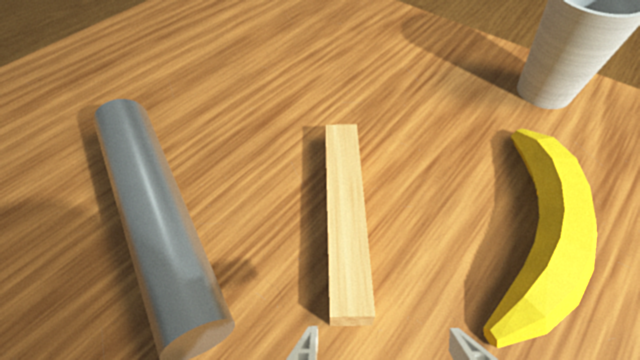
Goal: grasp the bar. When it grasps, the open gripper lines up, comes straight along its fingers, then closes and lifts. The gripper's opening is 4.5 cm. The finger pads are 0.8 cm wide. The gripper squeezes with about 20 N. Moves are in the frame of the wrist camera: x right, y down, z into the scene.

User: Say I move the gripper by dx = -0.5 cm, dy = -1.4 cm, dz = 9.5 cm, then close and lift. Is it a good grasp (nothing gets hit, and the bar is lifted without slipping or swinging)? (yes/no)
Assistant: yes
